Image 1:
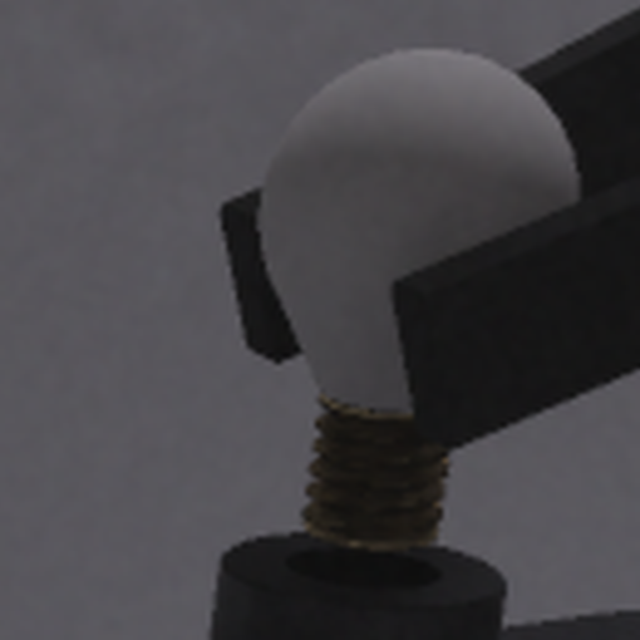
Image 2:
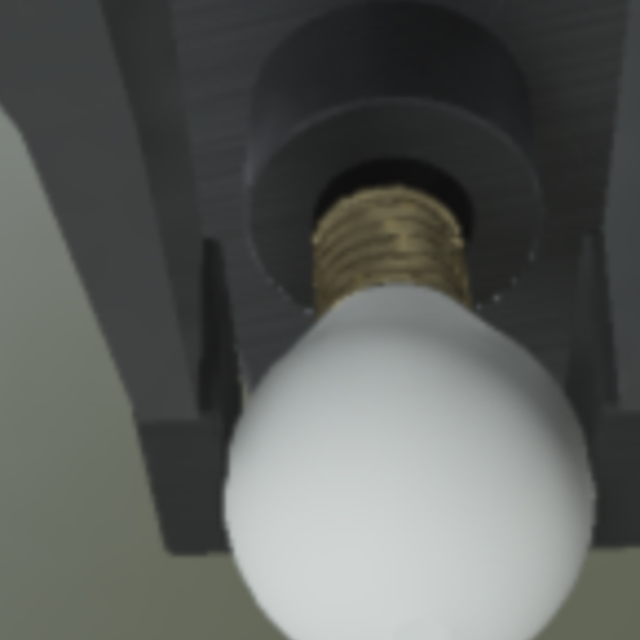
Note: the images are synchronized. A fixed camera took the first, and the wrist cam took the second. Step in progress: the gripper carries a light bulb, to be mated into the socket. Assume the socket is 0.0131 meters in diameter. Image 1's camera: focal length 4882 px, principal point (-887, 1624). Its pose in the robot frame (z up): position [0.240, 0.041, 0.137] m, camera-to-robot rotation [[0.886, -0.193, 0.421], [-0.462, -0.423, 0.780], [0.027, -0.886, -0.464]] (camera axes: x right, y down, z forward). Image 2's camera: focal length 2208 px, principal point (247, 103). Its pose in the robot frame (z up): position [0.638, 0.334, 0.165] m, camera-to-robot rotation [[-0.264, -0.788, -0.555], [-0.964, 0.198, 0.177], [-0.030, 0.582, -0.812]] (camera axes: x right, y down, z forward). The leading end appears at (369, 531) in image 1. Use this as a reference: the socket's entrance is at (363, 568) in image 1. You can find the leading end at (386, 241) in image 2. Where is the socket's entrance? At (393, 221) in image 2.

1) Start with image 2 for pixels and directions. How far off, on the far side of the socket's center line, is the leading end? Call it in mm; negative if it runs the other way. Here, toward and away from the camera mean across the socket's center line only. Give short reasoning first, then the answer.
Image 2: leading end at (386, 241), socket at (393, 221)
Image 1: leading end at (369, 531), socket at (363, 568)
Let g be the gap along the axis, d the offset away from image 2's camera, and s the offset to the right in image 2
s ≈ -0.6 mm
In image 2 it looks 1.5 mm out along the axis: 0.63 g + 0.78 d = 1.5
In image 1 it looks 3.1 mm out along the axis: 0.97 g - 0.13 d - 0.22 s = 3.1
Solving: g = 3.0 mm, d = -0.5 mm
=> -0.5

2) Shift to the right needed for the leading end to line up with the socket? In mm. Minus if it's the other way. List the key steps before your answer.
Leading end at (386, 241), socket at (393, 221)
Gap along the axis ≈ 3.0 mm
Pushed straight in, it lands at (385, 218)
Its miss has a component of 7.4 px to the left
Scale that way ≈ 12.44 px/mm
Offset = 7.4 / 12.44 = 0.6 mm
=> 0.6

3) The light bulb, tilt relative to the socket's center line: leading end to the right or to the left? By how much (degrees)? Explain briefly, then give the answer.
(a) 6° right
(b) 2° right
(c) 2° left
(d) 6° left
Leading end at (386, 241)
30 mm back along its center line: (411, 524)
If it were straight, that would be at (396, 519)
The difference has a component of 14.7 px to the right
At about 14.64 px/mm, that's 14.7 / 14.64 = 1.0 mm
Its rear end leans asin(1.0 / 30) = 2° that way, so its leading end points to the left
=> c
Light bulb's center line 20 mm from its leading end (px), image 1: (405, 297)
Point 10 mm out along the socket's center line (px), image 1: (380, 451)
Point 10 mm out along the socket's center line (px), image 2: (396, 303)
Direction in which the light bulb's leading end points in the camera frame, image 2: [0.00, -0.59, 0.80]
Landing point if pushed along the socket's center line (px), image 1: (364, 566)
